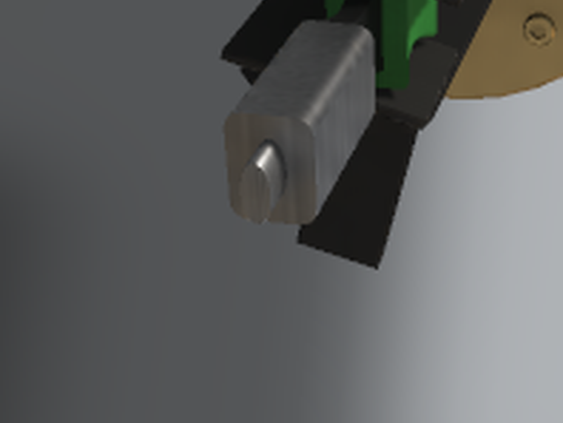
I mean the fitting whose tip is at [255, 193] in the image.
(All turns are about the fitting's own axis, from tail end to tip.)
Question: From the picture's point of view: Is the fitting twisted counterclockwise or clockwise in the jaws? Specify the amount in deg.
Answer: Counterclockwise, 15°
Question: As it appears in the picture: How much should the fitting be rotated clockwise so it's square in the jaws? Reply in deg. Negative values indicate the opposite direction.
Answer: +15
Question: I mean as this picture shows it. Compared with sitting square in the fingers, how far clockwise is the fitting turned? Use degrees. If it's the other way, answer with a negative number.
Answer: -15
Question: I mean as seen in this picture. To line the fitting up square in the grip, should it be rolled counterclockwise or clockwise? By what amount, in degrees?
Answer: Clockwise, 15°
